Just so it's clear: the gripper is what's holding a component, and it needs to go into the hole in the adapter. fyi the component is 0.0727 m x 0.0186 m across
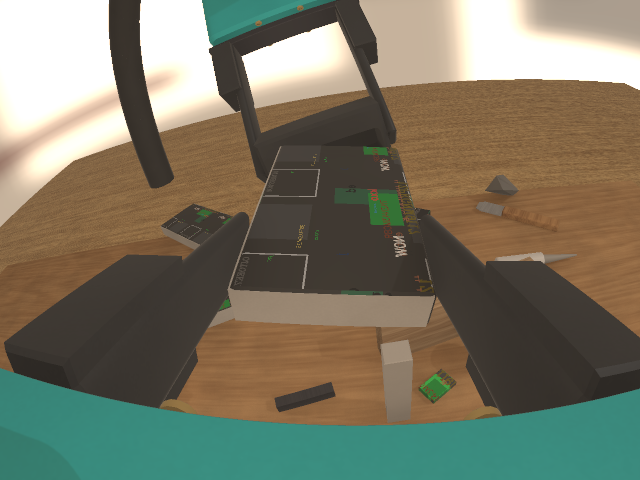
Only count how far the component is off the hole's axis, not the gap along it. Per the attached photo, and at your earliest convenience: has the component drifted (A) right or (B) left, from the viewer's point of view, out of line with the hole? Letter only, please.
A
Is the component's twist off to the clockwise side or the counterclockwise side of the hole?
clockwise
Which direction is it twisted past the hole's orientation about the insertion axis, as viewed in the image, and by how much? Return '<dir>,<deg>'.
clockwise,19
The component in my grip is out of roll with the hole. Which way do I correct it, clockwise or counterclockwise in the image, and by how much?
Counterclockwise, by 19°.
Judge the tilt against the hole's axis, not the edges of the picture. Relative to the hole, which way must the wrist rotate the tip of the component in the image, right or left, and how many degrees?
Left, 6 degrees
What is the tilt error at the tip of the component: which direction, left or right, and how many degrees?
Right, 6°
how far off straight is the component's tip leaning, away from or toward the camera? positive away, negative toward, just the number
-7°
